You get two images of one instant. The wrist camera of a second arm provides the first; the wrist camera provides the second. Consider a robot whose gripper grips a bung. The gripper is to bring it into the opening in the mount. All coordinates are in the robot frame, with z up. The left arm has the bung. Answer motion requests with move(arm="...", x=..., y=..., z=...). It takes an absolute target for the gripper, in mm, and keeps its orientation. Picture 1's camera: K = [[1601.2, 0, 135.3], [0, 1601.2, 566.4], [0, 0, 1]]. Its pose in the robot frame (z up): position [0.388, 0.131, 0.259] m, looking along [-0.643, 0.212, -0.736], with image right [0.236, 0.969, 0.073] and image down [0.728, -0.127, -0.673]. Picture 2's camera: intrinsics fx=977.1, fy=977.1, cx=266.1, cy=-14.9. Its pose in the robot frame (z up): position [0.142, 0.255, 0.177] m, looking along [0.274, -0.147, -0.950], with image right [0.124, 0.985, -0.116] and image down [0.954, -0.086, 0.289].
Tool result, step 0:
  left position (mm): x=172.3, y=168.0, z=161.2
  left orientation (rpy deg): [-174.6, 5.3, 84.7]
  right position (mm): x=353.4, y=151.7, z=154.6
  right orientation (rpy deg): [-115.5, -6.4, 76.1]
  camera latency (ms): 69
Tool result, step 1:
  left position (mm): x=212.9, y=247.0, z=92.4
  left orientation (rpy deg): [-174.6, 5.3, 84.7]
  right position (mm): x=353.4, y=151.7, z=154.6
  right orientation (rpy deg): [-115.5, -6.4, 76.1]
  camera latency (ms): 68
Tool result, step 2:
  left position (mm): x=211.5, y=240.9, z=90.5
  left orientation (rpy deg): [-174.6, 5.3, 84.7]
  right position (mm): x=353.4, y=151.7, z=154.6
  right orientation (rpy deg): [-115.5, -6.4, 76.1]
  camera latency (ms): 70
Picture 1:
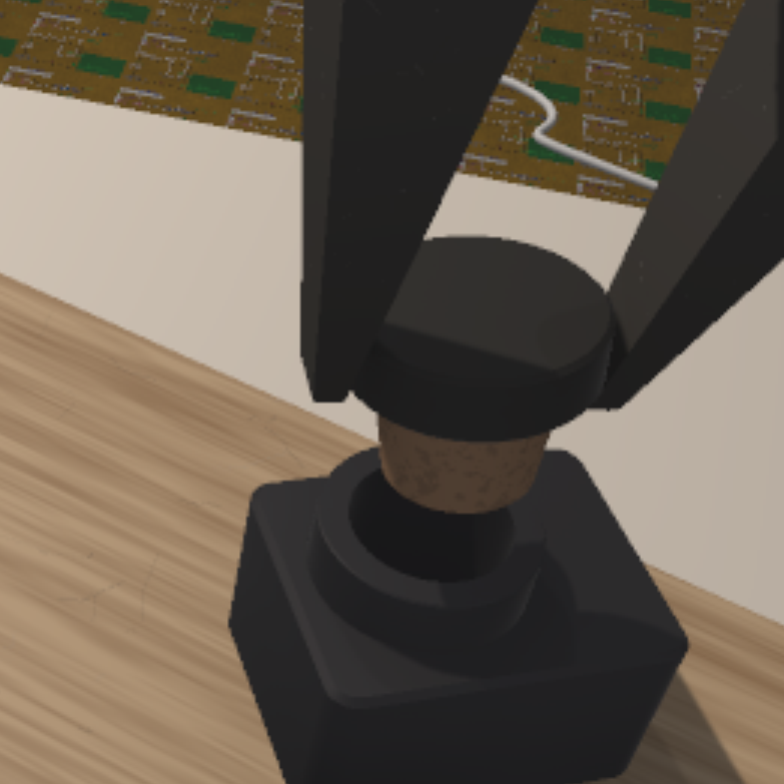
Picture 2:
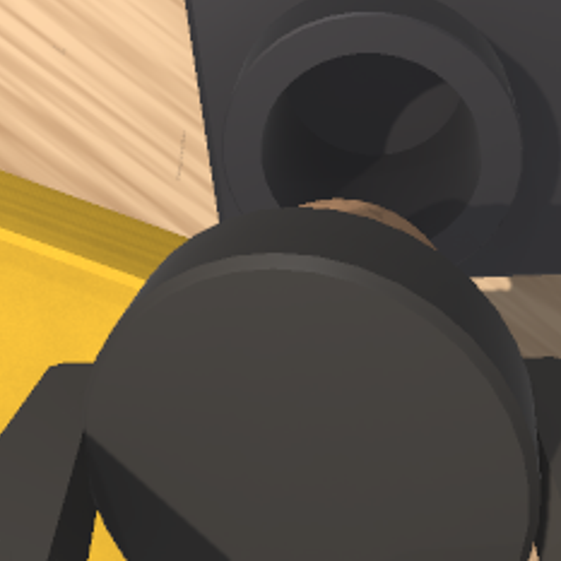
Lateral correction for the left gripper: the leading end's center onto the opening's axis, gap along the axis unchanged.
move(arm="left", x=203.7, y=244.1, z=90.5)
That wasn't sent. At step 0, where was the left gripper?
x=172.3, y=168.0, z=161.2
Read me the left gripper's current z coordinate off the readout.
90.5
